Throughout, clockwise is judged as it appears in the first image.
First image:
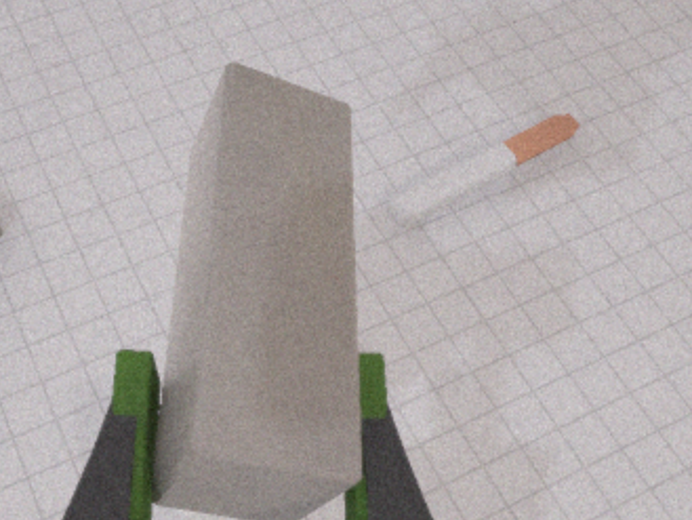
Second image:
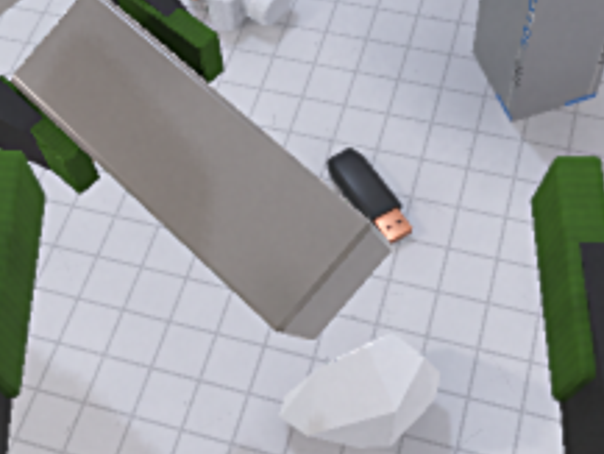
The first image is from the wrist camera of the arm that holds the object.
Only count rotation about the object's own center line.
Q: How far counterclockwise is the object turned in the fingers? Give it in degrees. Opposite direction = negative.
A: -21
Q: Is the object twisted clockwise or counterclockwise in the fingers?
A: Clockwise
